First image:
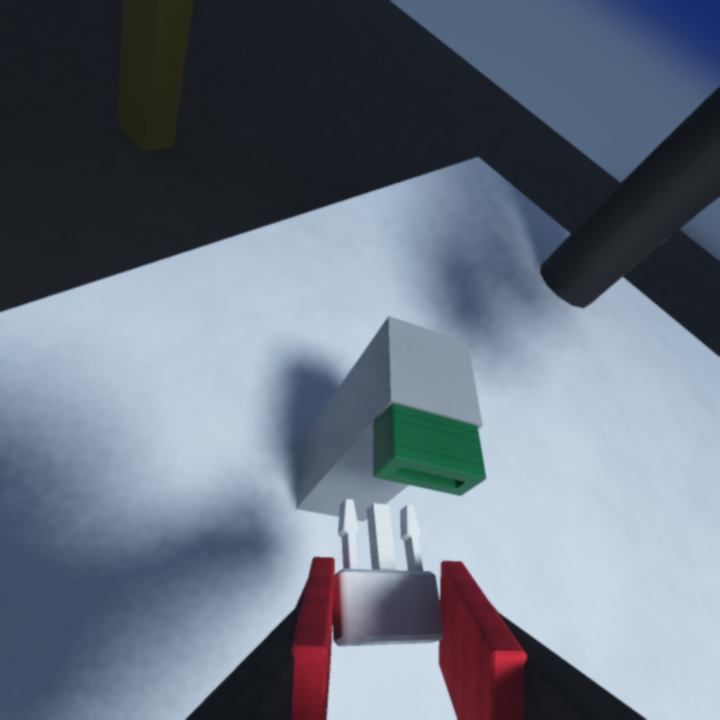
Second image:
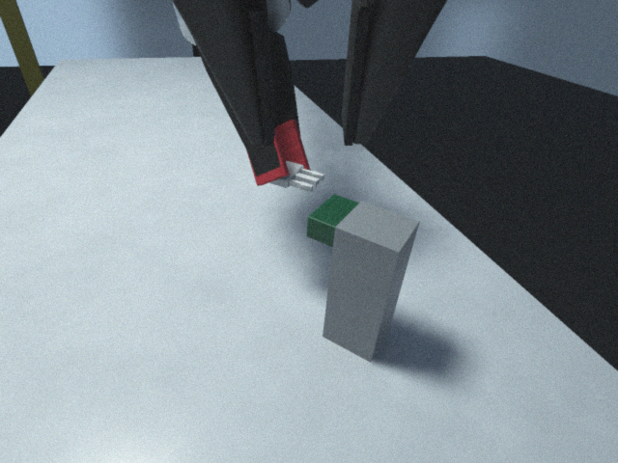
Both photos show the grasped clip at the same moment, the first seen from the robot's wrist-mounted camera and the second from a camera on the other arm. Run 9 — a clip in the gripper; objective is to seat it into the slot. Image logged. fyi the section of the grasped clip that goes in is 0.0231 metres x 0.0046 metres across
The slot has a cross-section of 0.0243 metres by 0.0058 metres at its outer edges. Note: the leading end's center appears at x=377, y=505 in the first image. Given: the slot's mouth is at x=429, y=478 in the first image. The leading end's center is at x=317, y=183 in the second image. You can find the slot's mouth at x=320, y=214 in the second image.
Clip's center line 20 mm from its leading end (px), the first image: x=385, y=584
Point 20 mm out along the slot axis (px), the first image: x=435, y=541
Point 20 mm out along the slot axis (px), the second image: x=295, y=204
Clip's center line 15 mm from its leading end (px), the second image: x=298, y=177
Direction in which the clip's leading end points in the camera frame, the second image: [0.90, 0.30, -0.32]
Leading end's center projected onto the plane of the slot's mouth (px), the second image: x=338, y=190
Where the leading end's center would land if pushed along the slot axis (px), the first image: x=377, y=452
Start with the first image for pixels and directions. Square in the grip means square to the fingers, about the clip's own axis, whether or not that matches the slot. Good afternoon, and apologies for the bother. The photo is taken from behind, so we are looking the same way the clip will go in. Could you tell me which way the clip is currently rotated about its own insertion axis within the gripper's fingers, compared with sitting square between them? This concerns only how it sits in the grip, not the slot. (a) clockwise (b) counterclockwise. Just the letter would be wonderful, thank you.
a
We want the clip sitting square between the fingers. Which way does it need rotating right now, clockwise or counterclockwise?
It needs rotating counterclockwise, by 22°.
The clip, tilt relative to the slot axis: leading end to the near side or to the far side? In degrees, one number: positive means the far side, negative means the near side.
-3
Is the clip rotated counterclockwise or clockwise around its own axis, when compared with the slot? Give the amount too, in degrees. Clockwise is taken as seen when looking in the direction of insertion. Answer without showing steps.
0°
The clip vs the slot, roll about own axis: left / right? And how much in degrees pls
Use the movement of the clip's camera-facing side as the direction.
0°
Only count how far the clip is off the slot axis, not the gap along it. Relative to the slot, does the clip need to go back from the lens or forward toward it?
Back from the lens, 18 mm.
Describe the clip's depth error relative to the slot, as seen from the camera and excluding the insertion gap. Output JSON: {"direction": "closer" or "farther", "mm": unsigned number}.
{"direction": "closer", "mm": 18}
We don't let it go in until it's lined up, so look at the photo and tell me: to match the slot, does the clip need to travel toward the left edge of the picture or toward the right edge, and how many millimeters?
Toward the right edge, 16 mm
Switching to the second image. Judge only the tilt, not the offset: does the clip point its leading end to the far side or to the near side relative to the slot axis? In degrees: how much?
5° to the far side
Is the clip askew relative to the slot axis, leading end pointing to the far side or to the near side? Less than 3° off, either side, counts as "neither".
Far side
